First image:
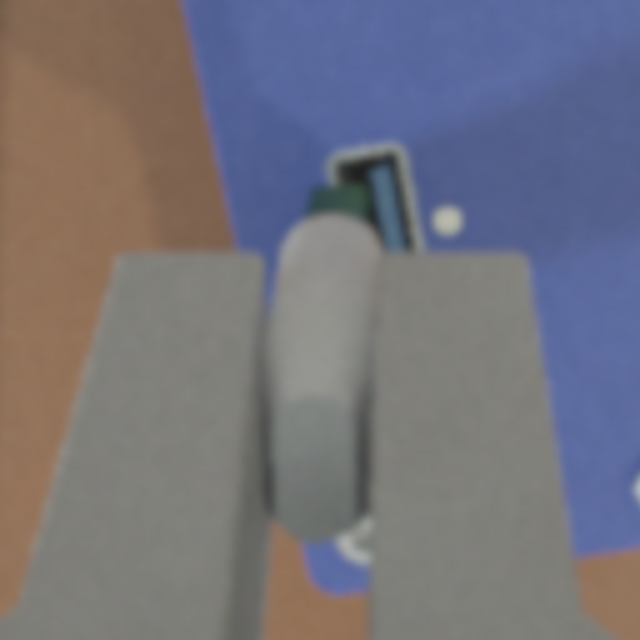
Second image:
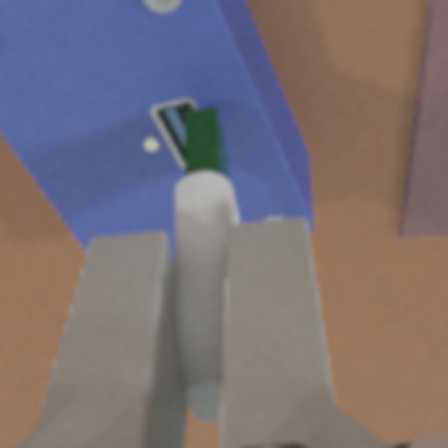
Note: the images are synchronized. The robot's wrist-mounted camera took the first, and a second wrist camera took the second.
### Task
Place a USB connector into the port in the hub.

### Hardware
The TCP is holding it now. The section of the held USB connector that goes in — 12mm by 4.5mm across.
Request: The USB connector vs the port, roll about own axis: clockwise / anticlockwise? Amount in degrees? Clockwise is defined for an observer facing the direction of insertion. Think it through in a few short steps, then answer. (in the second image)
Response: Across its tip, its midline runs from [191, 138] to [224, 135]
Matched to the port, that would run from [192, 140] to [223, 133]
So it's rolled about 10° clockwise
Answer: 10 degrees clockwise
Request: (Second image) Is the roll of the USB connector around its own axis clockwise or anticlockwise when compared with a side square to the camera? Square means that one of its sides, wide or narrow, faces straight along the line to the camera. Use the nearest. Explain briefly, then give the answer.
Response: Across its tip, its midline runs from [191, 138] to [224, 135]
Square to the camera, that would run from [191, 137] to [224, 137]
So it's rolled about 8° anticlockwise
Answer: anticlockwise
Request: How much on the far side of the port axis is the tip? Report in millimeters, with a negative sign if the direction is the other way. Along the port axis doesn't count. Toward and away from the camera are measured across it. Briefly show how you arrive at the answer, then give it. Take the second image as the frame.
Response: The second image: tip at [207, 137], port at [187, 134]
The first image: tip at [339, 259], port at [379, 231]
Let g be the gap along the axis, d the offset away from the second image's camera, and s the offset to the right in the second image
s ≈ 2.8 mm
In the second image it looks 0.3 mm out along the axis: 0.74 g + 0.67 d - 0.01 s = 0.3
In the first image it looks 2.4 mm out along the axis: 0.3 g - 0.95 d - 0.08 s = 2.4
Solving: g = 2.3 mm, d = -2.0 mm
Answer: -2.0
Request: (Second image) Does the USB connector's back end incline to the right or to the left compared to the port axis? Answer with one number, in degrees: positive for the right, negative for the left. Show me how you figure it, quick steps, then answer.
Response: Tip at [207, 137]
30 mm back along its center line: [209, 320]
If it were straight, that would be at [209, 320]
The difference has a component of 0.0 px to the left
At about 8.09 px/mm, that's 0.0 / 8.09 = 0.0 mm
Its back end leans asin(0.0 / 30) = 0° that way
Answer: 0
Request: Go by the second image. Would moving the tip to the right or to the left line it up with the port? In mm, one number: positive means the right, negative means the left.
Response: -2.8
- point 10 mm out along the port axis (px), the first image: [377, 271]
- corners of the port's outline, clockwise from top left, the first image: [332, 160], [397, 148], [426, 301], [362, 312]
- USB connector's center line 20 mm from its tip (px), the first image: [329, 348]
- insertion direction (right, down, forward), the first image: [0.04, -0.39, 0.92]
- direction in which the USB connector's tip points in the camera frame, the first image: [0.04, -0.39, 0.92]
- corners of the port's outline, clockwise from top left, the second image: [153, 109], [189, 100], [219, 159], [185, 166]
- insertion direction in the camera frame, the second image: [-0.01, -0.84, 0.54]
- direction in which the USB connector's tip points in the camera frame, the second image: [-0.01, -0.84, 0.54]
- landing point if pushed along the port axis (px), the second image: [207, 124]
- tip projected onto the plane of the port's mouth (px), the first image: [340, 251]
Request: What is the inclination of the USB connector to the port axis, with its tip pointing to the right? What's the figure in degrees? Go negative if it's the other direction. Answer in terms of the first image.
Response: 0
